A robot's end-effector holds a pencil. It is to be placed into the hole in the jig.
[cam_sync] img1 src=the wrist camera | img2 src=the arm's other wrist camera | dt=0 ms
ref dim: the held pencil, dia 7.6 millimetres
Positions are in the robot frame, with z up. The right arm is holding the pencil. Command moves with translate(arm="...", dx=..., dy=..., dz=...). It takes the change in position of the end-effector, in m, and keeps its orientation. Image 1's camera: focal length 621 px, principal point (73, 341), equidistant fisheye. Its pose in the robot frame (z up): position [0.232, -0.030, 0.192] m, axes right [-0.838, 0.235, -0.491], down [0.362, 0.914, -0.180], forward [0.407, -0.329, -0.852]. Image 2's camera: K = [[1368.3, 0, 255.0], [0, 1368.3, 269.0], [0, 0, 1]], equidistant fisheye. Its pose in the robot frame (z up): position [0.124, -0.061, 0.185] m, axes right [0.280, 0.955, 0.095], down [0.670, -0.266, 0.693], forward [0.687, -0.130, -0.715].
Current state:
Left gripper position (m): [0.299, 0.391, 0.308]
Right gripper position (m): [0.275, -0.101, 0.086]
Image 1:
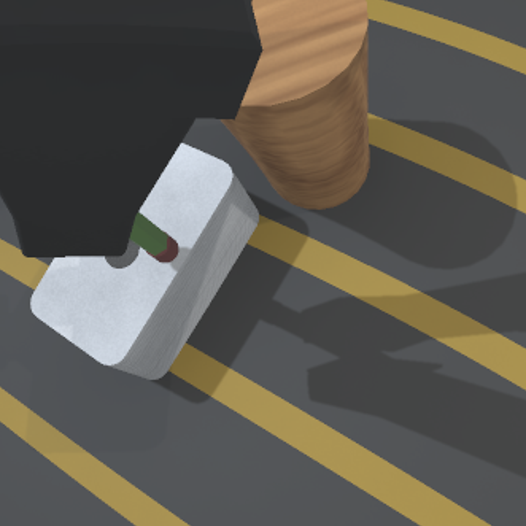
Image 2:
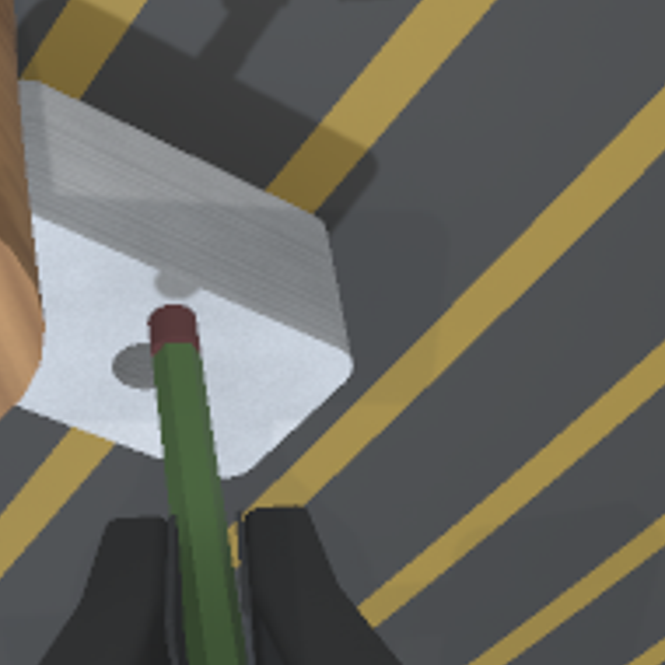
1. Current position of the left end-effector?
[0.299, 0.391, 0.308]
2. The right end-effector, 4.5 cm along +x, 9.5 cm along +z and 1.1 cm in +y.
translate(arm="right", dx=0.045, dy=0.011, dz=0.095)
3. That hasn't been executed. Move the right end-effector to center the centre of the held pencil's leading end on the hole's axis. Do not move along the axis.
translate(arm="right", dx=0.014, dy=-0.009, dz=0.000)
